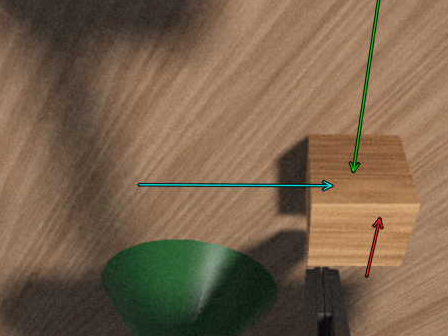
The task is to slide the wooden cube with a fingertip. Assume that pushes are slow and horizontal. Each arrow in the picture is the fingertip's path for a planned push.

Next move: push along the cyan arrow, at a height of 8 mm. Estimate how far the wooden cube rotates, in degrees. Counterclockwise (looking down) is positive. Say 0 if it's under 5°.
0
